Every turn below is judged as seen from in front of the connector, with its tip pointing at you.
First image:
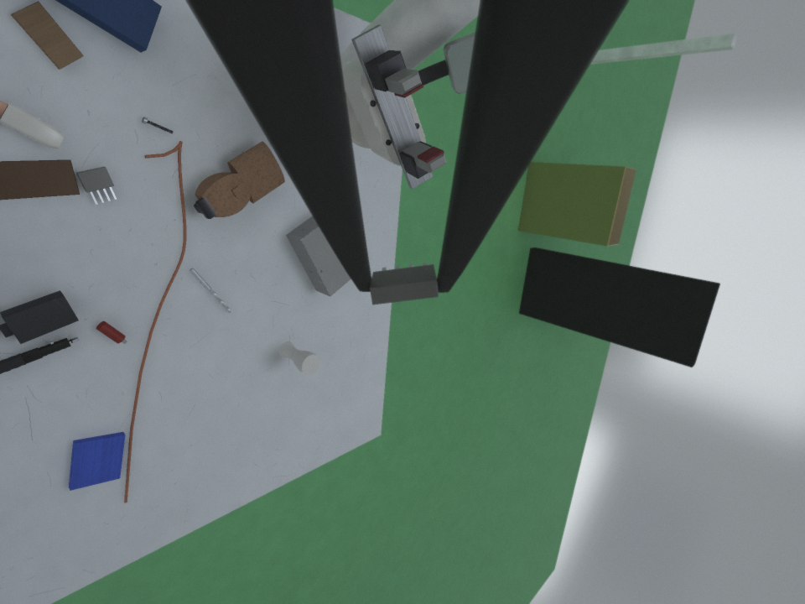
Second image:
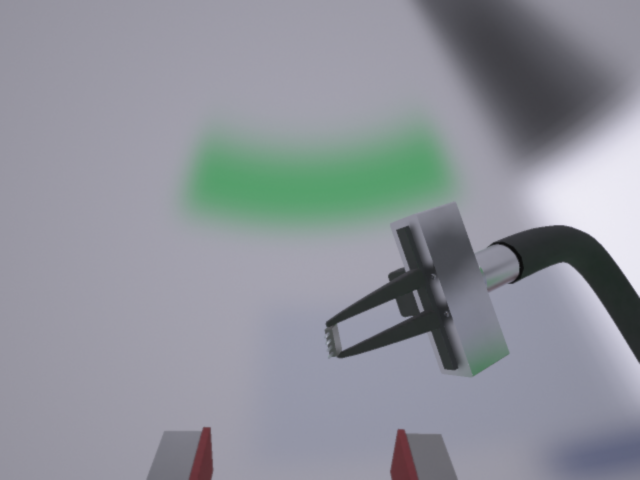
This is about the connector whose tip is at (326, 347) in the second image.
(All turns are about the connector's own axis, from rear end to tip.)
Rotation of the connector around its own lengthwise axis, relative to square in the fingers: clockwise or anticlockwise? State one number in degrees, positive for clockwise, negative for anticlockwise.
+7.9

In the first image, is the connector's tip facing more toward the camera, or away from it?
away
